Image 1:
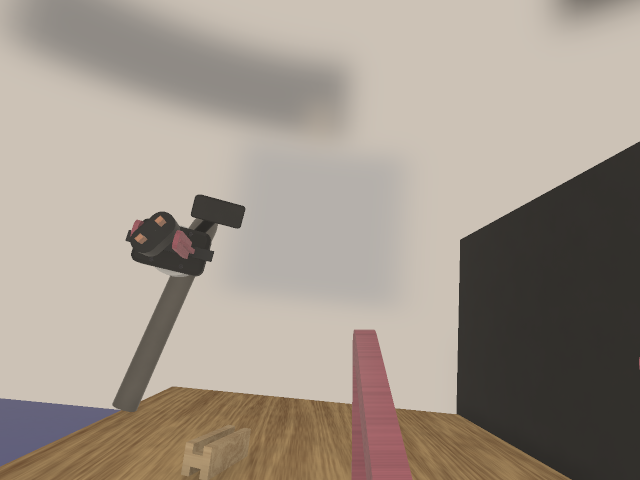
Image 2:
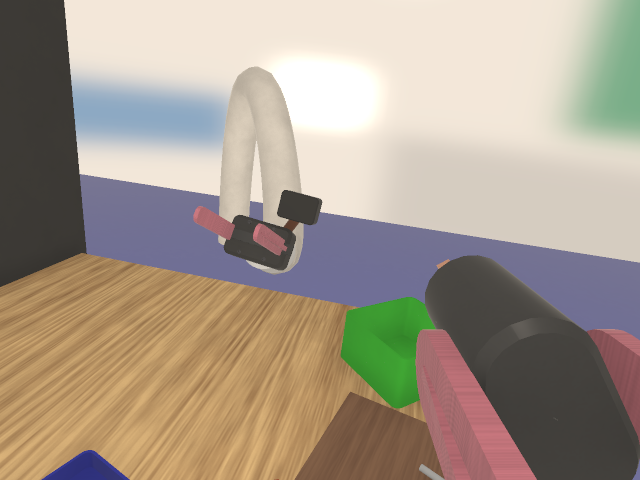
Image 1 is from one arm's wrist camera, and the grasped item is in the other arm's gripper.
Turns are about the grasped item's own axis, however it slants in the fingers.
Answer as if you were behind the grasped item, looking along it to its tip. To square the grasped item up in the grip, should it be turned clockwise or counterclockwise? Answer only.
Clockwise
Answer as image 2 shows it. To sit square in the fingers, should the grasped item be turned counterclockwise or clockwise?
Clockwise
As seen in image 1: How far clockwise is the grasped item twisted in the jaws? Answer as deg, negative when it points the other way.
30
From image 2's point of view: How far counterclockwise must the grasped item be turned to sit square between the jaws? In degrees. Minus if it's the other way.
-30
